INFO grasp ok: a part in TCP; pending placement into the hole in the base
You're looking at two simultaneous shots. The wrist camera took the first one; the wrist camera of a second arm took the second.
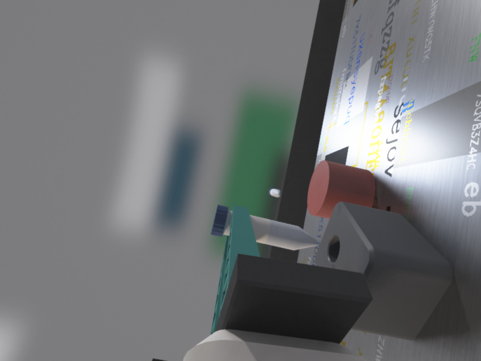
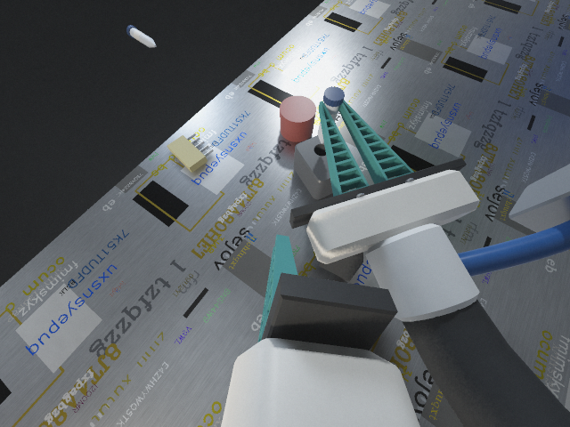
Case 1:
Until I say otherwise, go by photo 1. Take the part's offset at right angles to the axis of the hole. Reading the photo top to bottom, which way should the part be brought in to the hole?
Toward the bottom
